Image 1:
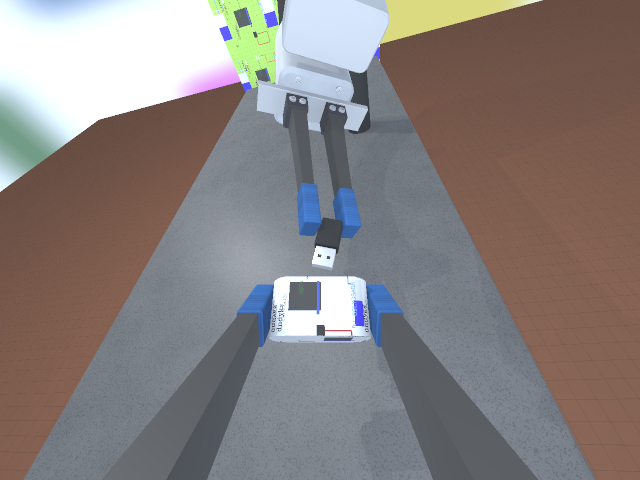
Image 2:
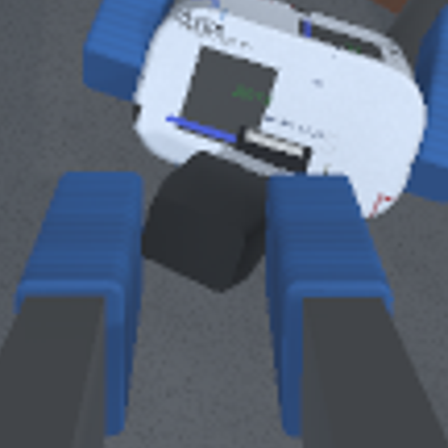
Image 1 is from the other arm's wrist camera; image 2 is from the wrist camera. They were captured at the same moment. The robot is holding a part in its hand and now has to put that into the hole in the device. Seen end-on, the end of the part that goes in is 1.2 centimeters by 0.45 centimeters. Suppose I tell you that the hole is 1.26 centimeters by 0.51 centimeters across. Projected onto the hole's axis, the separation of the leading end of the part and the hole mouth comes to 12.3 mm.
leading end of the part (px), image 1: (321,267)
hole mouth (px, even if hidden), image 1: (318,287)
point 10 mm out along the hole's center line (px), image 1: (318,270)
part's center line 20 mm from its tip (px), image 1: (328,237)
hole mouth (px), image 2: (272,150)
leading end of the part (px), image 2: (256,174)
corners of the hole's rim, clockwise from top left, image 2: (240,124), (314,148), (304,177), (231,153)
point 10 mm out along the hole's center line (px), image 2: (270,171)
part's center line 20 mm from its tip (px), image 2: (217,215)
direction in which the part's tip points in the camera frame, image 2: [0.30, -0.07, 0.95]
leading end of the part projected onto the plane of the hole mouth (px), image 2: (259,148)
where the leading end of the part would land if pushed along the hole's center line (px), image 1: (322,288)
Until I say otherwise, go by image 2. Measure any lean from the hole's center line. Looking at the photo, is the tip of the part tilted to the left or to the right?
To the right.
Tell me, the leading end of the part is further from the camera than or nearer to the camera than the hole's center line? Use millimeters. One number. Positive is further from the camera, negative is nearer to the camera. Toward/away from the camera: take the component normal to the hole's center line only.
-0.1
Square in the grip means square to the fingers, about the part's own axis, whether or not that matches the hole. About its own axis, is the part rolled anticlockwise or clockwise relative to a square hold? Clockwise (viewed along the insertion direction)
clockwise
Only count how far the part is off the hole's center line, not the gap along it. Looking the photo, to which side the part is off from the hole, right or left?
Left
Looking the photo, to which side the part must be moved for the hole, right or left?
Right
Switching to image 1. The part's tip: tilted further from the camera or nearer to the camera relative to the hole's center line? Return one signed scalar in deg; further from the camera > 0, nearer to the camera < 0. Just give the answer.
0
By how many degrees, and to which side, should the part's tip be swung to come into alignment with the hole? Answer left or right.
13 degrees, right
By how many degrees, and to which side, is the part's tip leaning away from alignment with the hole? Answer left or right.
13 degrees, left
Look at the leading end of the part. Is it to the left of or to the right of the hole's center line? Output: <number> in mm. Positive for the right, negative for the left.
2.2
